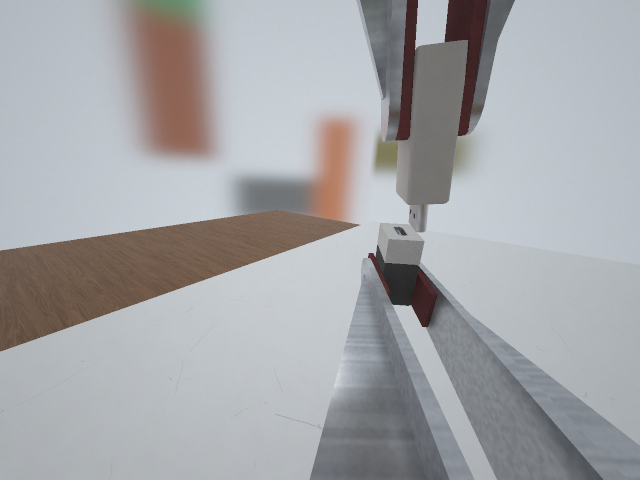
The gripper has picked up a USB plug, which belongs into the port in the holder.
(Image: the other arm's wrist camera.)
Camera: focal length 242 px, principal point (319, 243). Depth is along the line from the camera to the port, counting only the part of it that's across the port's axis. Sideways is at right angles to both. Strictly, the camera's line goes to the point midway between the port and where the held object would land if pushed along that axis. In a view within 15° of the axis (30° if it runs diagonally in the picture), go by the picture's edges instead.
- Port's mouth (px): (400, 231)
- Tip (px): (416, 226)
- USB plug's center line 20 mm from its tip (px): (424, 135)
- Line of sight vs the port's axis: 72 degrees
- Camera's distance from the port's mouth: 8.5 cm
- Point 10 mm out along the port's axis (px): (405, 201)
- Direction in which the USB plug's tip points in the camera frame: [0.07, 0.92, 0.38]
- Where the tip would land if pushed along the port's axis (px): (410, 258)
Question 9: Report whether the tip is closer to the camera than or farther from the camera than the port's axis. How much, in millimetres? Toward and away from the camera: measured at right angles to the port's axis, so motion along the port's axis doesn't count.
20.7 mm closer
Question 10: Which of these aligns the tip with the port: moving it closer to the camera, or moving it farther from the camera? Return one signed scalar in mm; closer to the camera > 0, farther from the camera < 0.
-20.7
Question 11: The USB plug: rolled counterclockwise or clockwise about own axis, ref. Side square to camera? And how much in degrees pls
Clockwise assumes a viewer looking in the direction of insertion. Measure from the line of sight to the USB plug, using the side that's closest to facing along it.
15 degrees counterclockwise
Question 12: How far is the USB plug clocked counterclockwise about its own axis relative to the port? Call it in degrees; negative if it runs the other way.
-2
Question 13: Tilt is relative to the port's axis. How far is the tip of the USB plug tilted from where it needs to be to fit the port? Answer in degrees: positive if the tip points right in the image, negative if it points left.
+6°
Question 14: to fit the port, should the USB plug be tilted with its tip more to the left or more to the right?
left
